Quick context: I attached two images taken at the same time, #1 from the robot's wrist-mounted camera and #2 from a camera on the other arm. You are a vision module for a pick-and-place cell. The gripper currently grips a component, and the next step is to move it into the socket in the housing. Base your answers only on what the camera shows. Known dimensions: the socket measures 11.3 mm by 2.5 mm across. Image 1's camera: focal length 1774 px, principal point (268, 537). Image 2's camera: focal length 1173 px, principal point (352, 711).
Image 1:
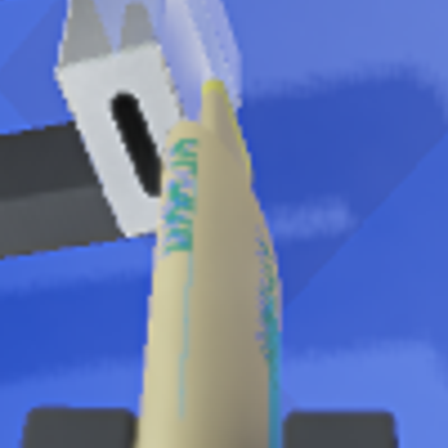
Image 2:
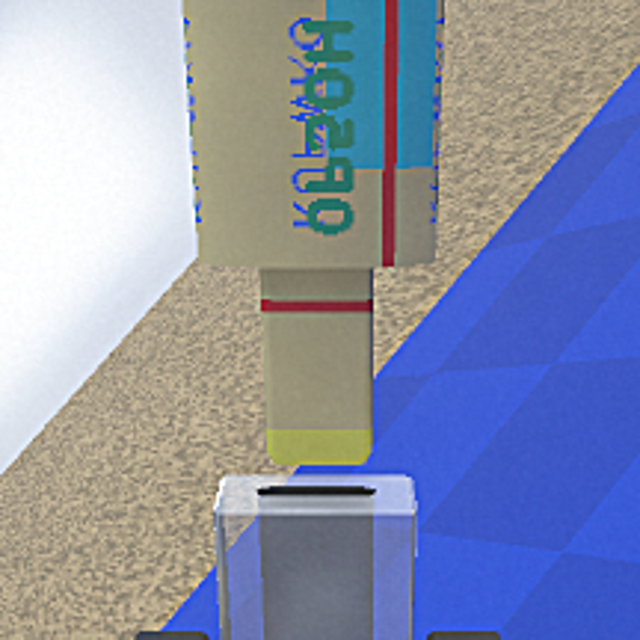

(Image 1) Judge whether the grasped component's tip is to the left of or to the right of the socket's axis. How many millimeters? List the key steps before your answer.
Leading end at (227, 123), socket at (140, 145)
Gap along the axis ≈ 0.1 mm
Pushed straight in, it lands at (227, 122)
Its miss has a component of 85.5 px right
Scale that way ≈ 10.53 px/mm
Offset = 85.5 / 10.53 = 8.1 mm
Answer: 8.1 mm right
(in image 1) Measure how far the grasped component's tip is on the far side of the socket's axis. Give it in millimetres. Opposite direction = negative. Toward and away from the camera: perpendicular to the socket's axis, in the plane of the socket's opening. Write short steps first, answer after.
Image 1: leading end at (227, 123), socket at (140, 145)
Image 2: leading end at (319, 461), socket at (316, 491)
Let g be the gap along the axis, d the offset away from image 1's camera, and s the offset to the right in image 1
s ≈ 8.1 mm
In image 1 it looks -3.1 mm out along the axis: 0.49 g + 0.87 d - 0.04 s = -3.1
In image 2 it looks 3.0 mm out along the axis: 0.95 g - 0.14 d + 0.3 s = 3.0
Solving: g = 0.1 mm, d = -3.3 mm
Answer: -3.3
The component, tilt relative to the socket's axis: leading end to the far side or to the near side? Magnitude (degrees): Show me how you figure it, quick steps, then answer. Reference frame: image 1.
If it were straight, the component would be seen about 28° from end-on
It's seen about 28° from end-on
Its back end leans 28 - 28 = 0°
Answer: 0°
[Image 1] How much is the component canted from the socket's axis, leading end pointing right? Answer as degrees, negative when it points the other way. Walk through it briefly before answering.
Leading end at (227, 123)
30 mm back along its center line: (220, 302)
If it were straight, that would be at (220, 302)
The difference has a component of 0.0 px left
At about 12.21 px/mm, that's 0.0 / 12.21 = 0.0 mm
Its back end leans asin(0.0 / 30) = 0° that way
Answer: 0
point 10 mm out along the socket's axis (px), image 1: (134, 200)
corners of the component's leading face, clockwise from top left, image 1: (203, 81), (221, 76), (251, 163), (233, 168)
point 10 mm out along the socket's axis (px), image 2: (314, 387)
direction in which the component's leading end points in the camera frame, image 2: [0.00, 0.87, 0.49]
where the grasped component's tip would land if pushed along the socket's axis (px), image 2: (319, 463)
